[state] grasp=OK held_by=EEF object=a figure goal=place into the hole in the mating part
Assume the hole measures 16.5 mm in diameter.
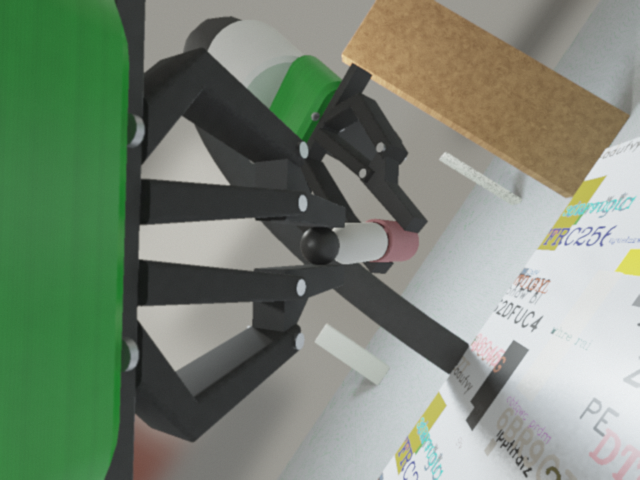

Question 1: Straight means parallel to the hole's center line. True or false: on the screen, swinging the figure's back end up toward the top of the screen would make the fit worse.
False
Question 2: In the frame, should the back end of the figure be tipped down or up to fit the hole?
up
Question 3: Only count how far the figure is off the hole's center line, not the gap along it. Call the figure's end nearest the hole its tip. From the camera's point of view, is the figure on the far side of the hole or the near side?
The near side
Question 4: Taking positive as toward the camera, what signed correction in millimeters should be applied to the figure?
-2 mm
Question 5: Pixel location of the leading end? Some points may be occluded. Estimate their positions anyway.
(371, 241)
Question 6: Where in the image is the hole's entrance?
(373, 240)
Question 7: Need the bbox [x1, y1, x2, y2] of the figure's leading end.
[357, 223, 387, 258]
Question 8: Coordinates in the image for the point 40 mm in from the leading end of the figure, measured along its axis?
(307, 246)
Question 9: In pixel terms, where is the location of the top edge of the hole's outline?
(374, 221)
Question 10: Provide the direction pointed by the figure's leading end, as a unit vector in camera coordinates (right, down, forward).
[0.67, -0.04, 0.74]
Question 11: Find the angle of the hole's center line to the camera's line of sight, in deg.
34°
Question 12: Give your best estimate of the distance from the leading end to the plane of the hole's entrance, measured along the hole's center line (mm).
4 mm
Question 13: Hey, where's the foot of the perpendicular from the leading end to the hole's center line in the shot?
(368, 240)
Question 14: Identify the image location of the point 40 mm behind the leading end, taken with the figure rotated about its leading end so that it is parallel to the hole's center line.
(307, 238)
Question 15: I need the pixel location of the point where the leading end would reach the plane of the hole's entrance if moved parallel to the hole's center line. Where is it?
(377, 241)
